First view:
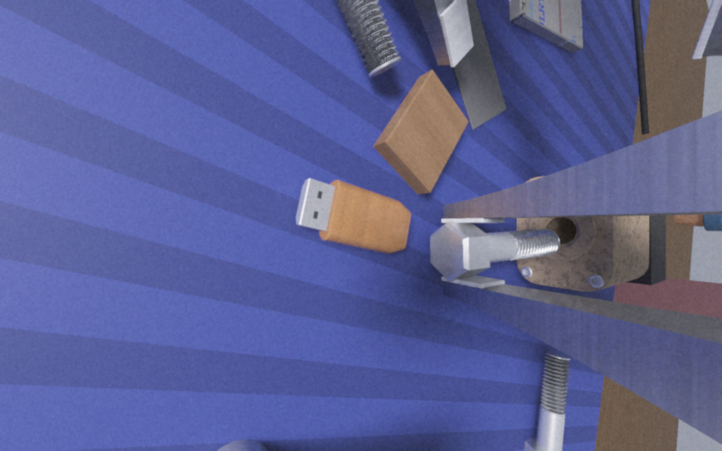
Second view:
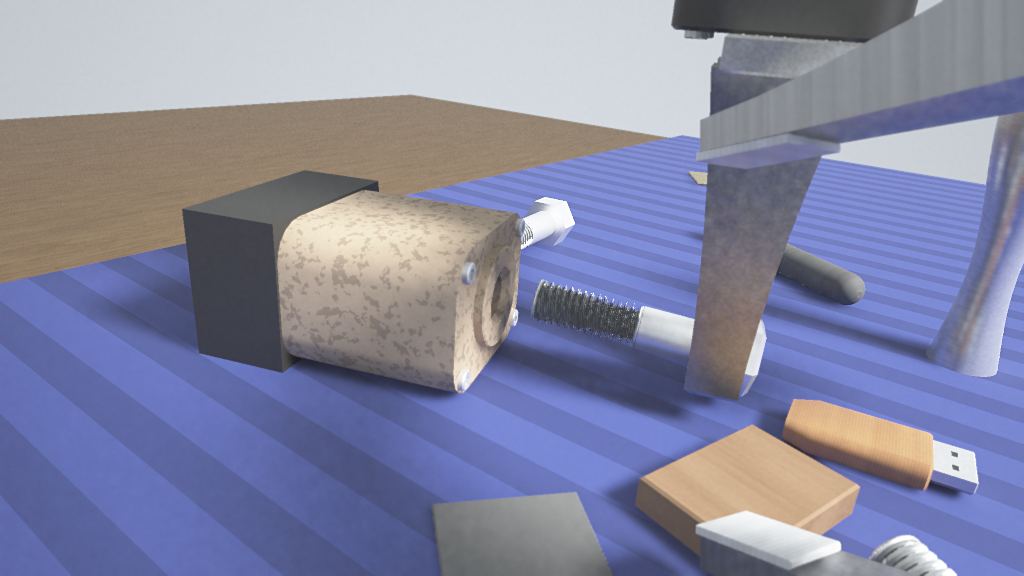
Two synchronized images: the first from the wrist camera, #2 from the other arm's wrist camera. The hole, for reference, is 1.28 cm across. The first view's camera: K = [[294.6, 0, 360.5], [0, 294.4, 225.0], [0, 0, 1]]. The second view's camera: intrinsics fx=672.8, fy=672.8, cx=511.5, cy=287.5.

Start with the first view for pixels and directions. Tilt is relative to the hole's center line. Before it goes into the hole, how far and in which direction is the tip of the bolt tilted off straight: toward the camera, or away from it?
6° toward the camera
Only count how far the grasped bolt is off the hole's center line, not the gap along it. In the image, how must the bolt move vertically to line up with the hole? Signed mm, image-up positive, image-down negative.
+5.1 mm
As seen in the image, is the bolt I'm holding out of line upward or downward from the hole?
downward
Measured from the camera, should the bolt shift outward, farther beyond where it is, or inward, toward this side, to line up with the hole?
Inward
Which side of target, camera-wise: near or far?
Far.
